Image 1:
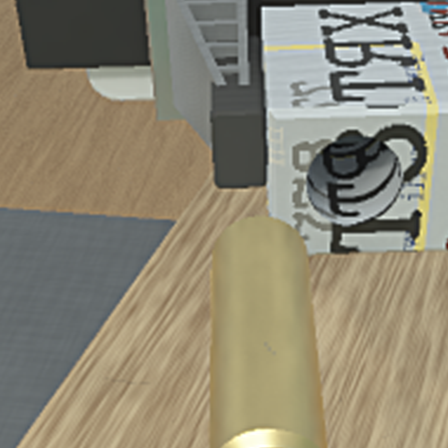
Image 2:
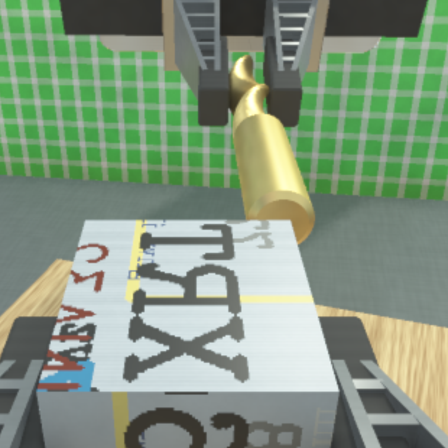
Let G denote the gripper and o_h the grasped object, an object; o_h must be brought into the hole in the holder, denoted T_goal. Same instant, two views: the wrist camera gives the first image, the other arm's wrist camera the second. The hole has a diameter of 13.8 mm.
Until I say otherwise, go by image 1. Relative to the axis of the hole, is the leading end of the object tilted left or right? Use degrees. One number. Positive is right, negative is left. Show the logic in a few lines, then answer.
Leading end at (259, 254)
30 mm back along its center line: (266, 400)
If it were straight, that would be at (266, 400)
The difference has a component of 0.0 px right
At about 9.04 px/mm, that's 0.0 / 9.04 = 0.0 mm
Its rear end leans asin(0.0 / 30) = 0° that way
=> 0

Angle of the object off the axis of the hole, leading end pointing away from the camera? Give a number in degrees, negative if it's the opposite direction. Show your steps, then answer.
If it were straight, the object would be seen about 32° from end-on
It's seen about 32° from end-on
Its rear end leans 32 - 32 = 0°
=> 0

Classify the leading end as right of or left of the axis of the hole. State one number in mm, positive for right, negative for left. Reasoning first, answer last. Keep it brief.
Leading end at (259, 254), hole at (354, 181)
Gap along the axis ≈ 17.6 mm
Pushed straight in, it lands at (256, 187)
Its miss has a component of 97.5 px left
Scale that way ≈ 7.08 px/mm
Offset = 97.5 / 7.08 = 13.8 mm
=> -13.8
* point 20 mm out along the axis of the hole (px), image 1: (367, 258)
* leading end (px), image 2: (281, 223)
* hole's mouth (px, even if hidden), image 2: (208, 275)
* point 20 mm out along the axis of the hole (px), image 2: (205, 216)
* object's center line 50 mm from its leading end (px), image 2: (256, 127)
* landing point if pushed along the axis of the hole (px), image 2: (295, 277)
